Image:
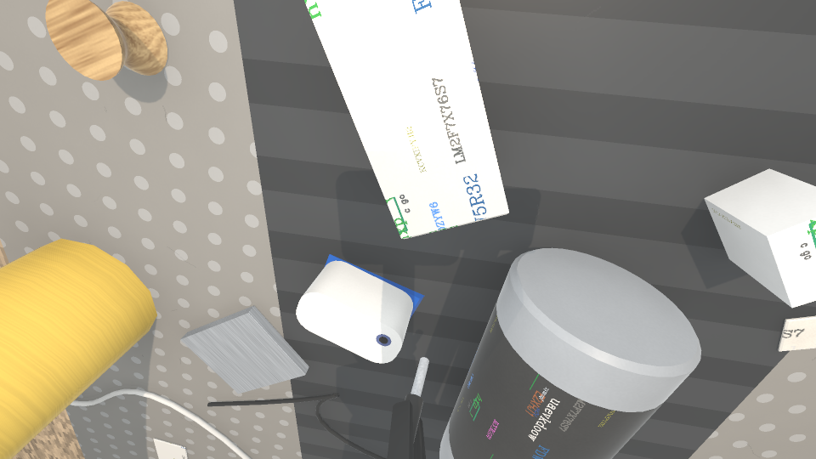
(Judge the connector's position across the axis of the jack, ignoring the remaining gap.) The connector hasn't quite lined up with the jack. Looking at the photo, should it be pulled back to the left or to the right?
It should be pulled back to the left.
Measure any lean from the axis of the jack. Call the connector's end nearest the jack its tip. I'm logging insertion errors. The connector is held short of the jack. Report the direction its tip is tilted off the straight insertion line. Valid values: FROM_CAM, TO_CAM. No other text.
TO_CAM
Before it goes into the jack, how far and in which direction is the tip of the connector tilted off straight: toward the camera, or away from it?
8.5° toward the camera
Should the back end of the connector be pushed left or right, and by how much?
Right, 2.3°
